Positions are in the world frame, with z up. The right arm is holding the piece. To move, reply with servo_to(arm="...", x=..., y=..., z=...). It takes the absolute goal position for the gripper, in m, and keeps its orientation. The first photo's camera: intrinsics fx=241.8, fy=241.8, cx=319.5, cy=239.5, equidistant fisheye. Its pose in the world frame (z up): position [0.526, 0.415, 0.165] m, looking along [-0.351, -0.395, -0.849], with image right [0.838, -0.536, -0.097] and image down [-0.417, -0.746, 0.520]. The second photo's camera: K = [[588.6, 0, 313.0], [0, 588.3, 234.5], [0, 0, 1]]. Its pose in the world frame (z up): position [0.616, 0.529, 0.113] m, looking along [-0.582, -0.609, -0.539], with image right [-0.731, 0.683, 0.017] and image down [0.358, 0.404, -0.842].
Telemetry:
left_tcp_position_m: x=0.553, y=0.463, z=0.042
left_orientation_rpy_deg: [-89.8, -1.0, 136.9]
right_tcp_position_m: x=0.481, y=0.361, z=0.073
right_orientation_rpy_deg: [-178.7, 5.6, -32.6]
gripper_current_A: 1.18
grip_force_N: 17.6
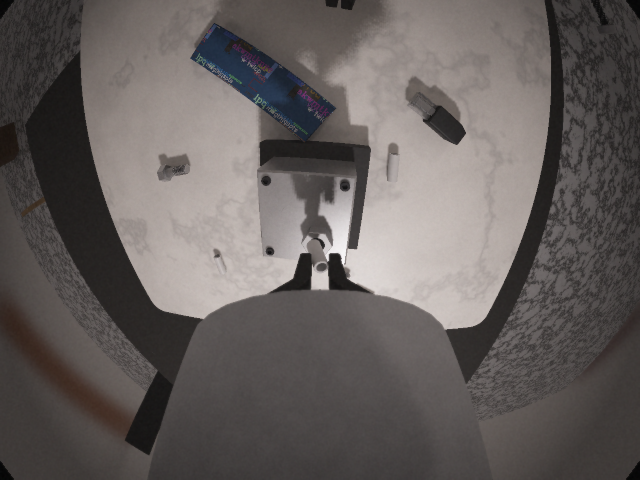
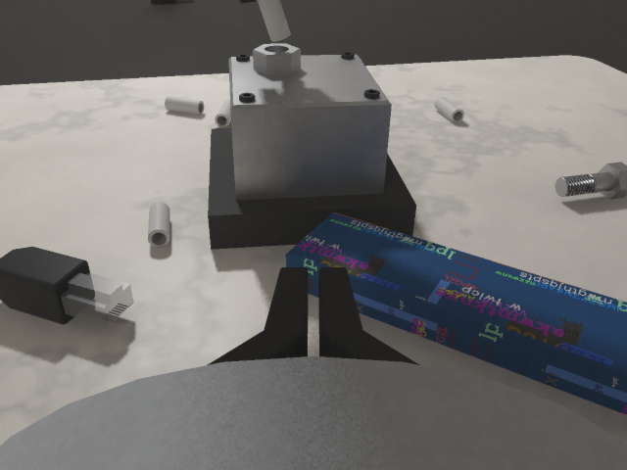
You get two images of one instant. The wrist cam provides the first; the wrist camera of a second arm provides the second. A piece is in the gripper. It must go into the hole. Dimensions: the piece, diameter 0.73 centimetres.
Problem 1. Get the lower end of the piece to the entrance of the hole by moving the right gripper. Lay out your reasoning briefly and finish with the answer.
Now at x=0.481, y=0.361, z=0.073
Move by x=0.000, y=-0.003, z=-0.005
x: 0.481 + 0.000 = 0.481
y: 0.361 - 0.003 = 0.358
z: 0.073 - 0.005 = 0.068
Answer: servo_to(arm="right", x=0.481, y=0.358, z=0.068)

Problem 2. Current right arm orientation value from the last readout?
[-178.7, 5.6, -32.6]

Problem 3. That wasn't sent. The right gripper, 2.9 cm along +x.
servo_to(arm="right", x=0.510, y=0.361, z=0.073)
